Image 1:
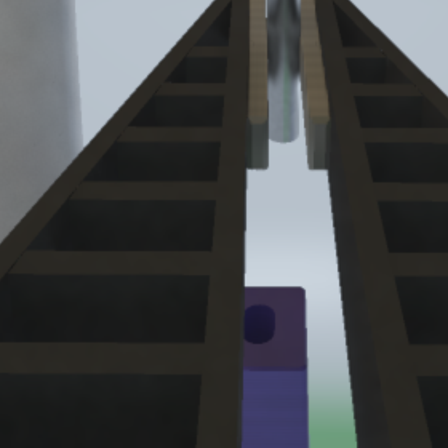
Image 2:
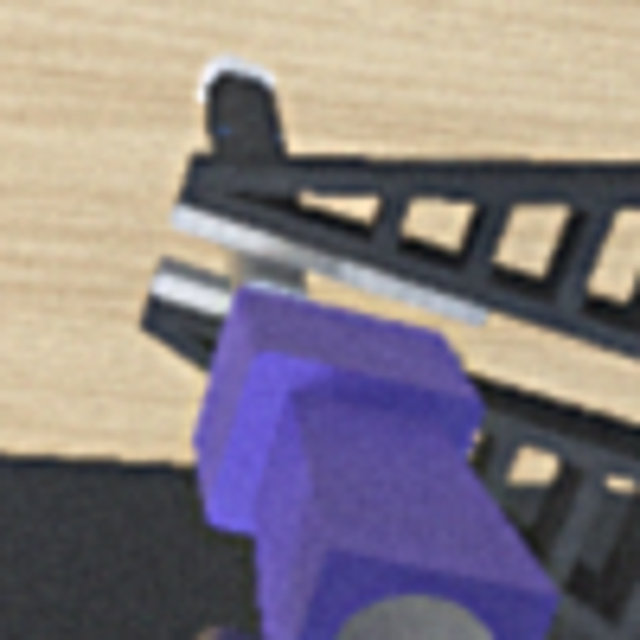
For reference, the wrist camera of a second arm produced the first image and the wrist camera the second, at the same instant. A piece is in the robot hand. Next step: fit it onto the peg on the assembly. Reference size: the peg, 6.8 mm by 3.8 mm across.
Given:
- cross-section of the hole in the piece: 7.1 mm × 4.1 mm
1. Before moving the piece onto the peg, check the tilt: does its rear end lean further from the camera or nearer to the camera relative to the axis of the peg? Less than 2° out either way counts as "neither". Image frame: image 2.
further
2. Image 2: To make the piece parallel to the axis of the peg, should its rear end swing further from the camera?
no
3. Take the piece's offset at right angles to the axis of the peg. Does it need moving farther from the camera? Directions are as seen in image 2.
Yes.
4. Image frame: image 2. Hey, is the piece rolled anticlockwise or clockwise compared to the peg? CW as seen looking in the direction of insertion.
anticlockwise
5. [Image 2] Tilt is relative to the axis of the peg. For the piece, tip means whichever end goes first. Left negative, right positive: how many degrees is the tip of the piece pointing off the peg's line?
-3°
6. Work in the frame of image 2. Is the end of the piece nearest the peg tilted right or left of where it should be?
left
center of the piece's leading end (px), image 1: (258,323)
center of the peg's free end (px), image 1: (282,127)
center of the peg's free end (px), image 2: (273,309)
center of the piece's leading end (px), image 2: (317,388)
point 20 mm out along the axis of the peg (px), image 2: (286,391)
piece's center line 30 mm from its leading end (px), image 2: (391,596)
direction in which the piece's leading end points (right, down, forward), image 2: [-0.08, -0.52, 0.85]
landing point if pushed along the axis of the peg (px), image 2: (295,280)
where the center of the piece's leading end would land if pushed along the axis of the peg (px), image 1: (259,131)
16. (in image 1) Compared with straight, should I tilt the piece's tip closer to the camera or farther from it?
Closer to the camera.
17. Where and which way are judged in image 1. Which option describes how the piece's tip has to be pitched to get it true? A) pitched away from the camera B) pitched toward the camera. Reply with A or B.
B
